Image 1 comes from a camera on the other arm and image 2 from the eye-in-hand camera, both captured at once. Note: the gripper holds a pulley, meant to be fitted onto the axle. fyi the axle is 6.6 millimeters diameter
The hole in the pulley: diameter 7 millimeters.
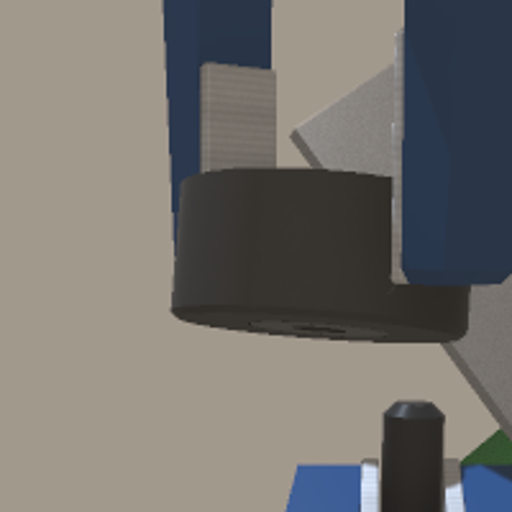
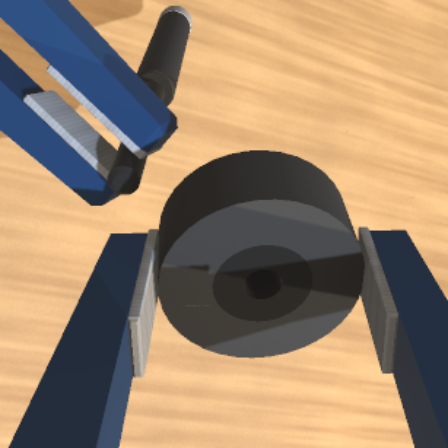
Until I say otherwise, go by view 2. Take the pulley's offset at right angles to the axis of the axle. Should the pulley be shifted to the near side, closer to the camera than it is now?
Yes
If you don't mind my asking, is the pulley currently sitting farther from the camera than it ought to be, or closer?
farther
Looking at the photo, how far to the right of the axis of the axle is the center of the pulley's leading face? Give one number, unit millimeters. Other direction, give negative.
+27
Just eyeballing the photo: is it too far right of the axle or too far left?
It's too far right.
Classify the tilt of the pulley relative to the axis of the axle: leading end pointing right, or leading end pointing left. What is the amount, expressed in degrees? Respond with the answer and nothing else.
6° left
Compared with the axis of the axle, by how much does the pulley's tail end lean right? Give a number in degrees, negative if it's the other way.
+6
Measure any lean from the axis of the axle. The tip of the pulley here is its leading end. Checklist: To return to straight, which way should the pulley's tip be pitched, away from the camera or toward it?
The tip should be pitched 6° away from the camera.
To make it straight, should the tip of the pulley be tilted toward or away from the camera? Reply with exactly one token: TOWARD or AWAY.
AWAY
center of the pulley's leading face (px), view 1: [319, 329]
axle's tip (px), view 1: [414, 402]
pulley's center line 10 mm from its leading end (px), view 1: [325, 250]
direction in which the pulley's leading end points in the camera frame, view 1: [-0.07, 1.00, -0.05]
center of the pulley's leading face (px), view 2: [253, 227]
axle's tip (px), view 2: [122, 183]
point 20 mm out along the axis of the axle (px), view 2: [105, 235]
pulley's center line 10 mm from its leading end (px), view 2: [258, 260]
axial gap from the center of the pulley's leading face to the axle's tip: 6 mm
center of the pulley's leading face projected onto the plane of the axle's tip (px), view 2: [252, 213]
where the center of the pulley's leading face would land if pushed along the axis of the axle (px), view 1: [317, 375]
